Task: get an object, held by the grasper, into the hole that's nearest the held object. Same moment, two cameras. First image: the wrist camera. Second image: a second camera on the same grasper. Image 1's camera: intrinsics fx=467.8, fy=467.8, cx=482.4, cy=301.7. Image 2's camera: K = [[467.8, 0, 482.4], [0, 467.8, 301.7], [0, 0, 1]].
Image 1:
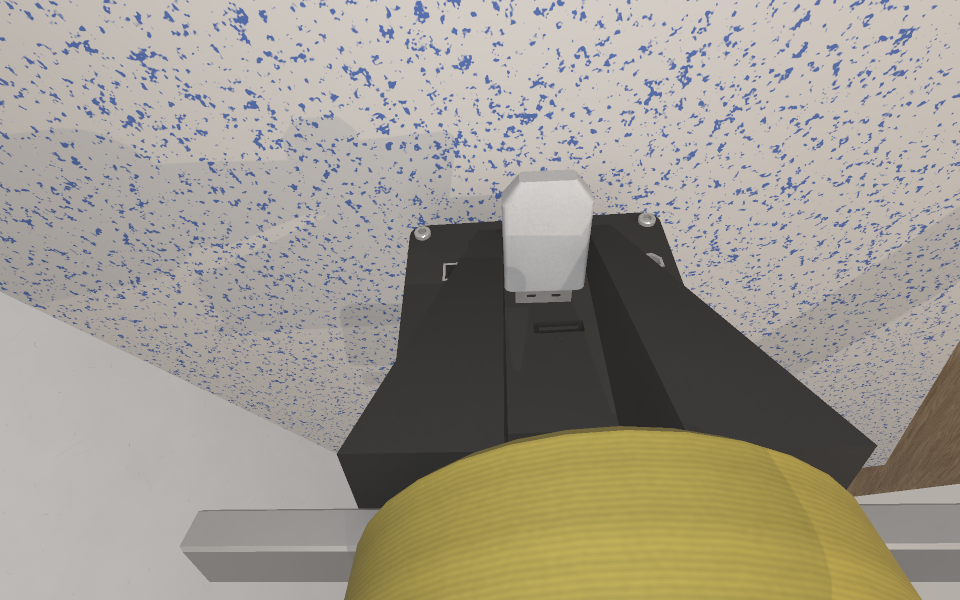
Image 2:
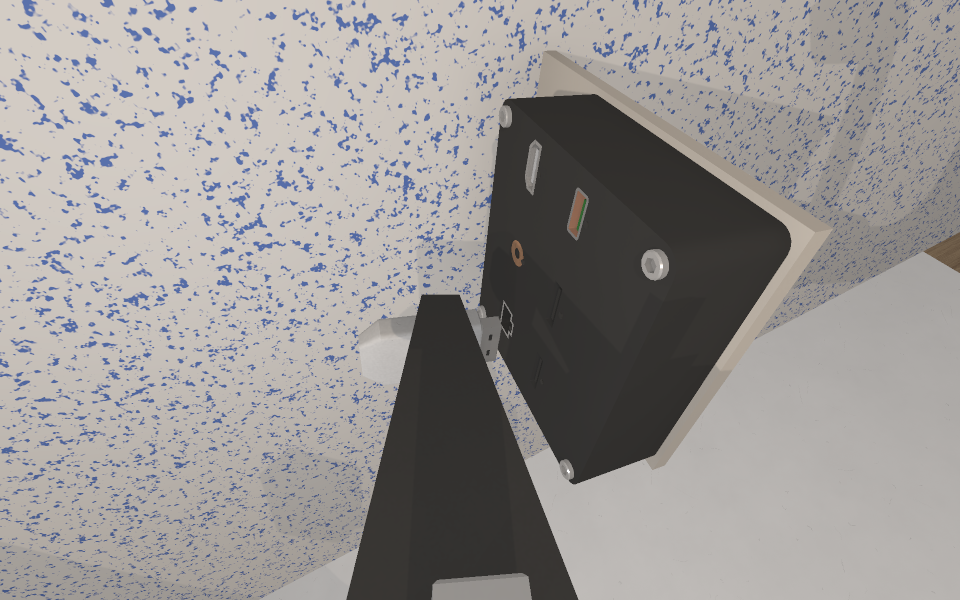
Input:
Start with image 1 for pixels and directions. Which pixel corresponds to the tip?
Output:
[542, 298]

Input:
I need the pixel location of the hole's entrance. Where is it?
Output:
[558, 326]

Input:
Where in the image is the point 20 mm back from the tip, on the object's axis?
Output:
[544, 246]

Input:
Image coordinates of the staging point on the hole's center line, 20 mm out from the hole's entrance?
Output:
[562, 290]

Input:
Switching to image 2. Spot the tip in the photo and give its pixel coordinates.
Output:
[497, 339]

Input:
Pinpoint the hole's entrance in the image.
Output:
[553, 304]

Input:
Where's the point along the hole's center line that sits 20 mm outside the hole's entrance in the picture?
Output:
[496, 317]

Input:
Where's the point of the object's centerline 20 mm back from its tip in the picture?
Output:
[434, 346]

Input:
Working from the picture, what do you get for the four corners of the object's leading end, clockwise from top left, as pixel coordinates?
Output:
[498, 316], [502, 325], [495, 360], [492, 351]

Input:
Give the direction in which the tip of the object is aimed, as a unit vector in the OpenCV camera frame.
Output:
[0.96, -0.10, 0.24]

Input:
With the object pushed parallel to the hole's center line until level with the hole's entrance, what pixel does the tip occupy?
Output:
[554, 325]

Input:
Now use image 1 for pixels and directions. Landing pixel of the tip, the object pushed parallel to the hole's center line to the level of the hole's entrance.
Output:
[540, 335]

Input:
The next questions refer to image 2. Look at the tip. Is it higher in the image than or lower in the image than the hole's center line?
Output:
lower

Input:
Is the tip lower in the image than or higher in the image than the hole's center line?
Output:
lower

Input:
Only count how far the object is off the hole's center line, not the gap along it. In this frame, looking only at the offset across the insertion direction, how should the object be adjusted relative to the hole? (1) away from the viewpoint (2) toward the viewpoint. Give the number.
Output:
2

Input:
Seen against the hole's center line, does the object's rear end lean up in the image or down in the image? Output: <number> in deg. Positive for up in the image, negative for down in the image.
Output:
6

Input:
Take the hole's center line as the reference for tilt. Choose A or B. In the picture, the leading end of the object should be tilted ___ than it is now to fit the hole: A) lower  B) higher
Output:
B

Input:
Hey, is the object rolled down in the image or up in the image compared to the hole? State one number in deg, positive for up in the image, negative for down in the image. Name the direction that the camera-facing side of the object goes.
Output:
-2

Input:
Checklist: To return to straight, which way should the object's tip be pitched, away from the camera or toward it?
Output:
The tip should be pitched 4° away from the camera.

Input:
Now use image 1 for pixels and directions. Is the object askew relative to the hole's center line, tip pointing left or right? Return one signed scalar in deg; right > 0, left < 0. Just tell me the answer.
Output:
1
